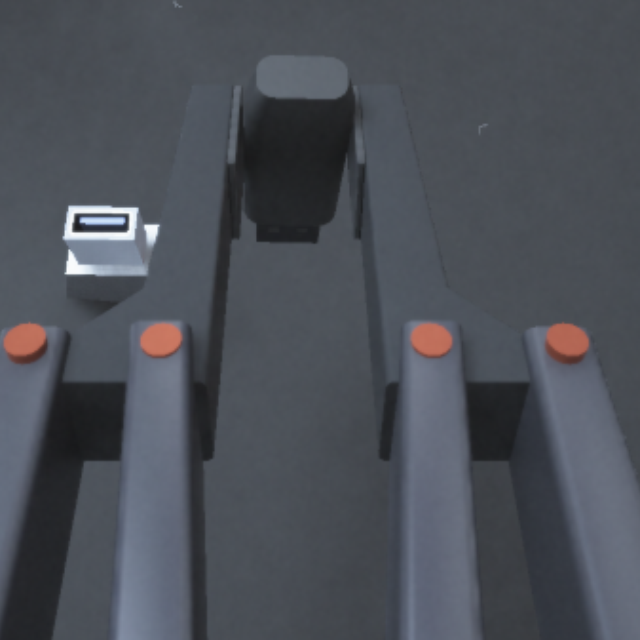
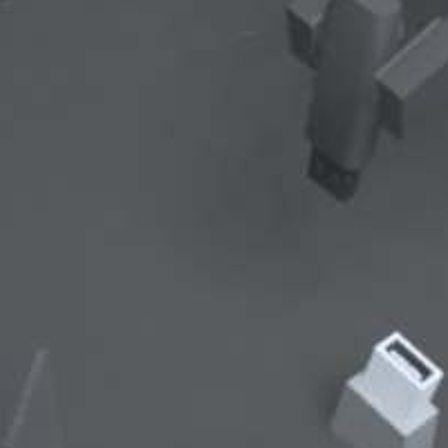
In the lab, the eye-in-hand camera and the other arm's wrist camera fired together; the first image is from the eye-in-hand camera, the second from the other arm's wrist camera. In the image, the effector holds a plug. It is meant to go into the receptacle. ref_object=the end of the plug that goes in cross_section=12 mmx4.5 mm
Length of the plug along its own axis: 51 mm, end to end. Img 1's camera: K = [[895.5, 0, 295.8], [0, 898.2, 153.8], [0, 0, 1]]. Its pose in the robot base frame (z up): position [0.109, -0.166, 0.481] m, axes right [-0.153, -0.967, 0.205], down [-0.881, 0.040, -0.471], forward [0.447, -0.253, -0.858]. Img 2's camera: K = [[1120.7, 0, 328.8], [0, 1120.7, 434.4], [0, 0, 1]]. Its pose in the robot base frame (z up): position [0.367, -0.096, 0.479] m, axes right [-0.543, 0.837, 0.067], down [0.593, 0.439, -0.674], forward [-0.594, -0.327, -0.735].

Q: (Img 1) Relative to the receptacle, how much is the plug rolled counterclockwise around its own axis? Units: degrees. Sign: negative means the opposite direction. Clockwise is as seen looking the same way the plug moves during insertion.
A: +1

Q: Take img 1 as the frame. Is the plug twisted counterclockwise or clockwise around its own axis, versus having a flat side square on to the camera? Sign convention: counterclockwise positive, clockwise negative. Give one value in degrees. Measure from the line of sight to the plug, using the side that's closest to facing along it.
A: +5

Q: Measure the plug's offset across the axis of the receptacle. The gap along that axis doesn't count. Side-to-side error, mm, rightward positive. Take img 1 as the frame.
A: 36 mm

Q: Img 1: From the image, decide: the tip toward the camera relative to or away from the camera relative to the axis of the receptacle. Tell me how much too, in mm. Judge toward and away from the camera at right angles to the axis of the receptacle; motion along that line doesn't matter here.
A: toward, 21 mm

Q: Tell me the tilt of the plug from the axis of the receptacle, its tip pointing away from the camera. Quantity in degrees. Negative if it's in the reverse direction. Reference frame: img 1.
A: -1
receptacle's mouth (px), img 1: [101, 223]
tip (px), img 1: [286, 232]
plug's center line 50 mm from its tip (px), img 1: [301, 82]
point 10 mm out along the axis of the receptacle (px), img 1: [91, 202]
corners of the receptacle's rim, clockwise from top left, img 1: [74, 212], [130, 213], [128, 233], [71, 232]
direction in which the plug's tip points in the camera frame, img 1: [-0.05, 0.52, 0.85]
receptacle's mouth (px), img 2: [409, 360]
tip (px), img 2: [330, 186]
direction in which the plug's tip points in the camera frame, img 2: [-0.15, 0.56, 0.81]
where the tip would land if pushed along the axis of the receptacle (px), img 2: [315, 237]
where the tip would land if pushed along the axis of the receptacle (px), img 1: [287, 266]

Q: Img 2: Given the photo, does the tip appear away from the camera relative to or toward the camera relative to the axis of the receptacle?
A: away

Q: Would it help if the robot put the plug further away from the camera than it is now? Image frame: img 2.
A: No
